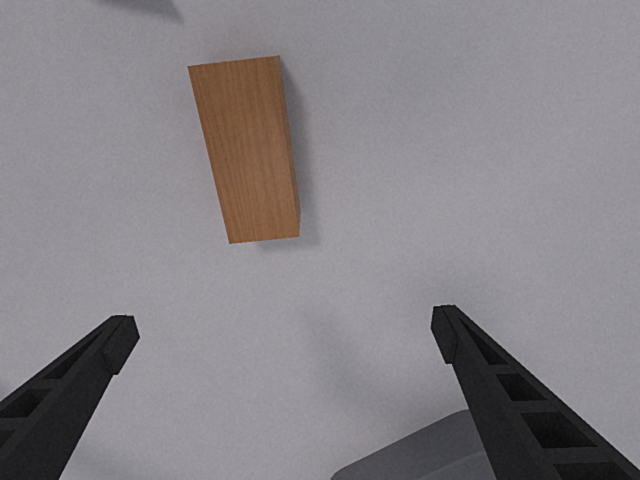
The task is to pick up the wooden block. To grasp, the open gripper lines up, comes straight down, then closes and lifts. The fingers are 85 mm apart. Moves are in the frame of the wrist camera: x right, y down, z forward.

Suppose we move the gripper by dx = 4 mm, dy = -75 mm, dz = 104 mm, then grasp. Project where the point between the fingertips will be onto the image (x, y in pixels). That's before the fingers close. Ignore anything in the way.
[309, 149]

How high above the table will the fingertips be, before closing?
18 mm

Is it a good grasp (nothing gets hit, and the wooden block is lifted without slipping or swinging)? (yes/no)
no

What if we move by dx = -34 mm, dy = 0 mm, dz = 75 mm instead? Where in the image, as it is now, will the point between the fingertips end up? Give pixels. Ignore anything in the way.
[229, 288]

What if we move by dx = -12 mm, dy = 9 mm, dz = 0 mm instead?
[245, 351]

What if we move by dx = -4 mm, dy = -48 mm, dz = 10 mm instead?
[275, 162]
